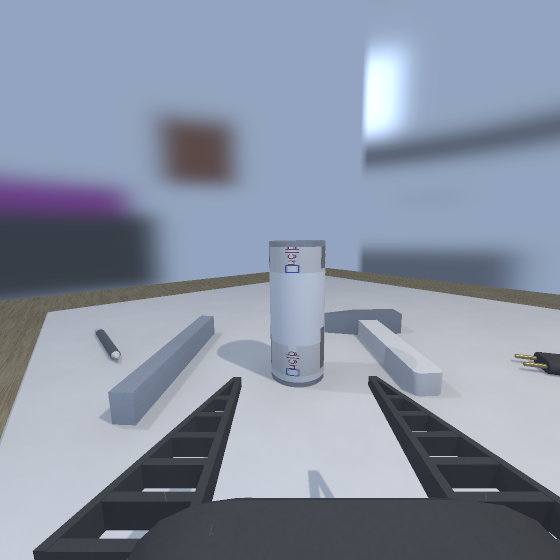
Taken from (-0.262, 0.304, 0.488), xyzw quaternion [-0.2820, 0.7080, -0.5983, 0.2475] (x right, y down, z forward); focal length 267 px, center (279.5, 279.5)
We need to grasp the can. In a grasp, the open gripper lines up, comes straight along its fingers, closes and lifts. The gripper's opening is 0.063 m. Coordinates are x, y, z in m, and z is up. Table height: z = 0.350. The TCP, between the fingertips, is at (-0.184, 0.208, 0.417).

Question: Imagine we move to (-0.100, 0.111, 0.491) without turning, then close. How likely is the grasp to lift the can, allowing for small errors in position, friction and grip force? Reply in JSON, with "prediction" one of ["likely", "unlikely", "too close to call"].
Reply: {"prediction": "unlikely"}
